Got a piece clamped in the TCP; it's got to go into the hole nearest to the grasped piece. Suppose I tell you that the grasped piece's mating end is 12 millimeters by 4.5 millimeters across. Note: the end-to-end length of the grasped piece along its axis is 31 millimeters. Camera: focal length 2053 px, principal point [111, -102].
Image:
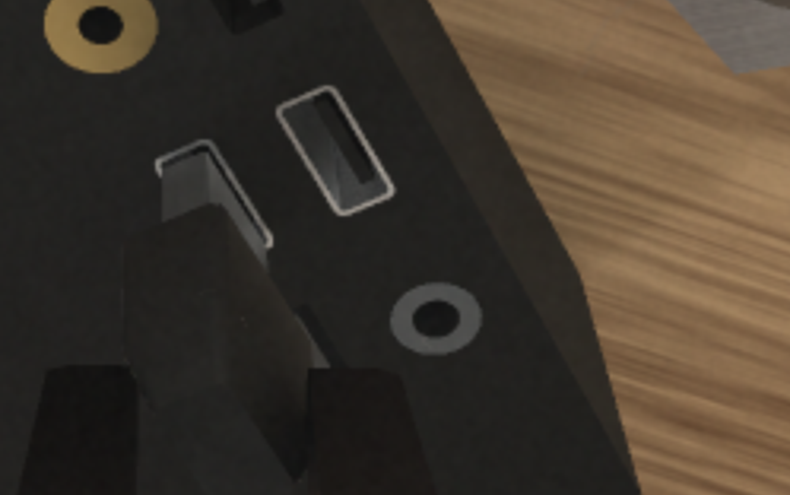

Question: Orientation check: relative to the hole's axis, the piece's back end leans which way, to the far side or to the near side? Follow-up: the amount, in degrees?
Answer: 0°
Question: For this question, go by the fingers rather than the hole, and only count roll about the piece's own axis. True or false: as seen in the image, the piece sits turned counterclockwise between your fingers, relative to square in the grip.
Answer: True
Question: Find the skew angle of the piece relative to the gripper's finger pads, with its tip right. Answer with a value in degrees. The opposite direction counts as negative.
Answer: -1
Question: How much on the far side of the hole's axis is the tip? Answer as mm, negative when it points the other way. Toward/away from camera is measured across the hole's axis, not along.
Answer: -0.1
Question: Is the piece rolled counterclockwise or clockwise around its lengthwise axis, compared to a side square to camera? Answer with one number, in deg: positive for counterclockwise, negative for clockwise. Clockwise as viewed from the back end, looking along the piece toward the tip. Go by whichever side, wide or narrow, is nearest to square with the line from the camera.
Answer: 25
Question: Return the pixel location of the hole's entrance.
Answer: [214, 203]
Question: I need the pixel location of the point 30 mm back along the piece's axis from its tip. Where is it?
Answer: [224, 445]
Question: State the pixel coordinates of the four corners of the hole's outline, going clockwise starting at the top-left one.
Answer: [157, 163], [206, 142], [270, 242], [222, 262]
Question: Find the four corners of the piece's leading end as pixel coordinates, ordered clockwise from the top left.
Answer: [160, 168], [205, 148], [267, 246], [222, 265]
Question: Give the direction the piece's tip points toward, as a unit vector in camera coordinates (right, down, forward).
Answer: [0.02, -0.47, 0.88]
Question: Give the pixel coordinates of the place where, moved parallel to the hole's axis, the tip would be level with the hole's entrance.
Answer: [214, 202]
